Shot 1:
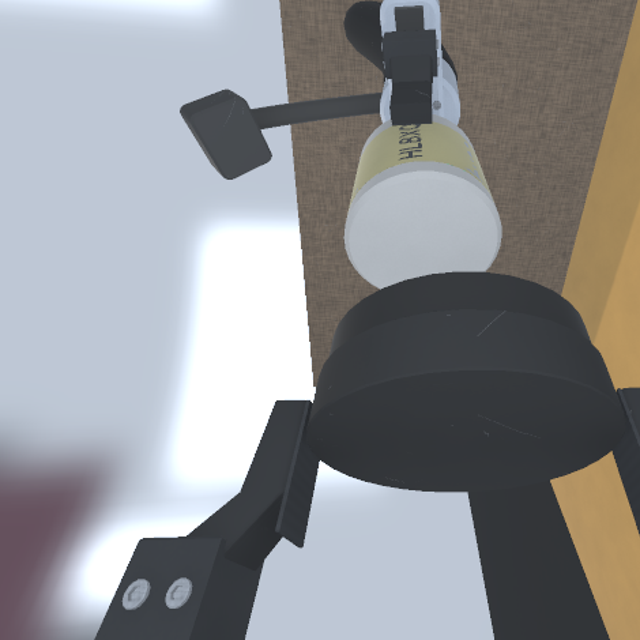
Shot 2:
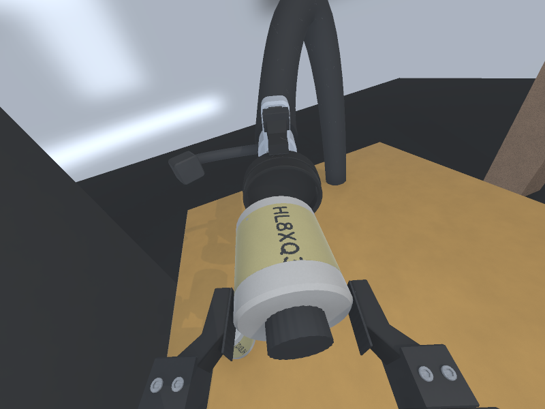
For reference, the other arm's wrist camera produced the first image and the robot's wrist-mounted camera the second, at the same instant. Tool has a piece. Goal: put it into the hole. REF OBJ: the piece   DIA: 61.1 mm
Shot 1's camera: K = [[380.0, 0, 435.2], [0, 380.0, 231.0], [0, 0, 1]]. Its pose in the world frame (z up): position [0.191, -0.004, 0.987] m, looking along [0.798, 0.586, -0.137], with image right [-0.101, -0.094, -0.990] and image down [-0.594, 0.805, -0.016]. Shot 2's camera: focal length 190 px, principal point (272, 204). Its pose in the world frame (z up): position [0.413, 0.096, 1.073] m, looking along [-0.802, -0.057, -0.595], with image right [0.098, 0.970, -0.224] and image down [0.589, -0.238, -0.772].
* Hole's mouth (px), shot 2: (282, 200)
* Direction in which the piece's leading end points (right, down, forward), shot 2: [-0.13, -0.61, 0.78]
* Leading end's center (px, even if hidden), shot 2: (276, 226)
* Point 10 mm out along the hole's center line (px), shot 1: (457, 327)
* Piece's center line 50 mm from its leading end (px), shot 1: (419, 183)
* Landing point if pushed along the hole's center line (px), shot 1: (423, 342)
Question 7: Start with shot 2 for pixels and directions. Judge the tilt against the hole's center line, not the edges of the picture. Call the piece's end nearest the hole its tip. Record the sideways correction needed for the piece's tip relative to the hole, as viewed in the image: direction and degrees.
Right, 6°
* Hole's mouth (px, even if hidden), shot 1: (458, 354)
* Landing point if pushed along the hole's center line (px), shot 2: (274, 192)
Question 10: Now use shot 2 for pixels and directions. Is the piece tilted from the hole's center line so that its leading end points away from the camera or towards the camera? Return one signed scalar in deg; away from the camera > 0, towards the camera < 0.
3
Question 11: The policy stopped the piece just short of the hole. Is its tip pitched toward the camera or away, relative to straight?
Its tip is pitched away from the camera.
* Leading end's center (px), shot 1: (424, 245)
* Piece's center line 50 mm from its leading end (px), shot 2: (288, 288)
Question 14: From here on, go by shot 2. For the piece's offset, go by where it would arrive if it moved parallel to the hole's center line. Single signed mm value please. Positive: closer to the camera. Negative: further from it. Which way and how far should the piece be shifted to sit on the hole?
-10.7
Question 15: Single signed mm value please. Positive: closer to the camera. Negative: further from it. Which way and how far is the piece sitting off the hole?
10.7
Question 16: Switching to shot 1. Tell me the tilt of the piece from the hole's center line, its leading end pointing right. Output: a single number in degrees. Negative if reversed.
3
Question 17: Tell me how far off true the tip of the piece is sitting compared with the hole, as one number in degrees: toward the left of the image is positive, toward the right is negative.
-3°
